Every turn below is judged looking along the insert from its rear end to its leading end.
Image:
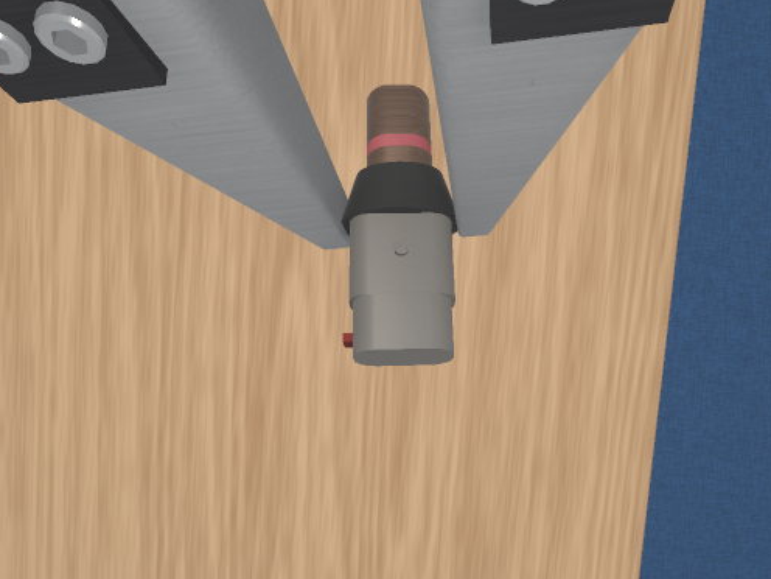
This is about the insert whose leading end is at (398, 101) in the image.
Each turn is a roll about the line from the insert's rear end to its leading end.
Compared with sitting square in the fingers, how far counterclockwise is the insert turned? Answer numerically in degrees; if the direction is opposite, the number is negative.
-9

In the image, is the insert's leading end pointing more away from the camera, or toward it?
away
